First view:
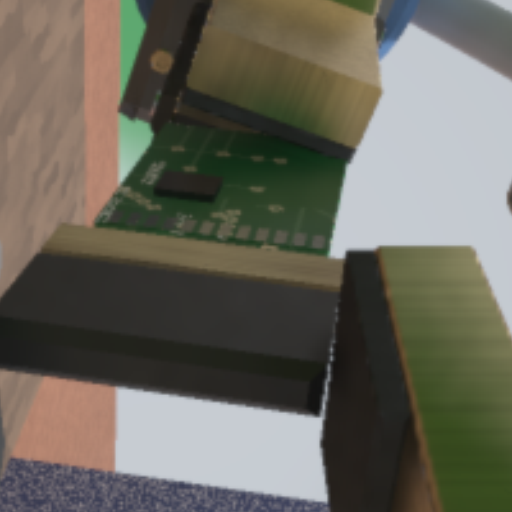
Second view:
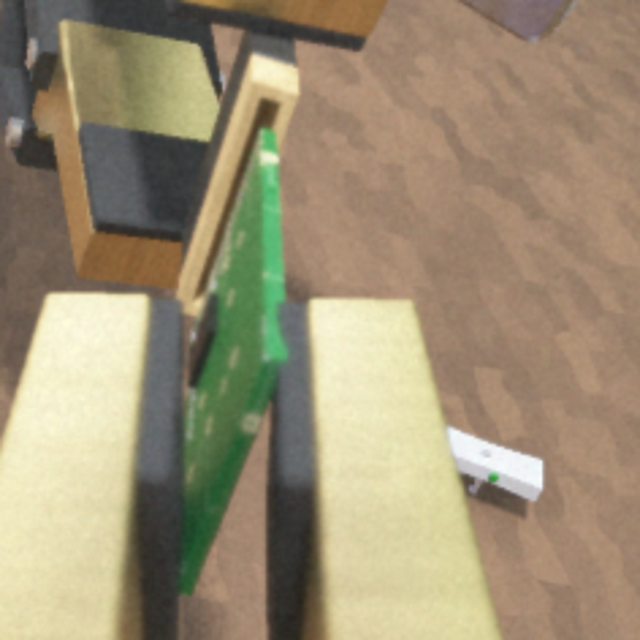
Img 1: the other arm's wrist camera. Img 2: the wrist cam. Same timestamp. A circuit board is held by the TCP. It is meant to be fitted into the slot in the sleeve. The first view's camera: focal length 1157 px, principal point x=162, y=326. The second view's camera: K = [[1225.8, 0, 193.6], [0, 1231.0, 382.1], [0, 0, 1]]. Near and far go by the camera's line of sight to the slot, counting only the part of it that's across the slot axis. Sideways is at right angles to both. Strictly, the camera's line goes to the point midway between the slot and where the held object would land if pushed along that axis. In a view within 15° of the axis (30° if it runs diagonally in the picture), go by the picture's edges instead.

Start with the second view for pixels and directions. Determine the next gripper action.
It's lined up and straight, so slide it straight in.

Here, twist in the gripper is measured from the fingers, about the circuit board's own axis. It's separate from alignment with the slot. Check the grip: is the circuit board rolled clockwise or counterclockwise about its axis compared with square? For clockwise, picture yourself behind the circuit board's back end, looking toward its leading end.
clockwise
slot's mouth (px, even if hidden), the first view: x=198, y=264
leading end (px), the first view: x=208, y=242
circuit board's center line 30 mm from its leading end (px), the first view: x=247, y=159
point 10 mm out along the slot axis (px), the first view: x=214, y=229
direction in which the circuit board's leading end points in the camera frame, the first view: [-0.20, 0.42, -0.88]
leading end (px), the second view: x=231, y=237
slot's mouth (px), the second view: x=234, y=208
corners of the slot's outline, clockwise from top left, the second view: x=260, y=96, x=282, y=102, x=210, y=309, x=190, y=304
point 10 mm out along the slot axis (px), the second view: x=232, y=254
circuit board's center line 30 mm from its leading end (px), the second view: x=227, y=411
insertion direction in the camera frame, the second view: [0.04, -0.58, 0.81]
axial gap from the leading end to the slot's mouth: 0.0065 m
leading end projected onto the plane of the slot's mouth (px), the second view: x=232, y=208
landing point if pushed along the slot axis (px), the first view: x=198, y=265
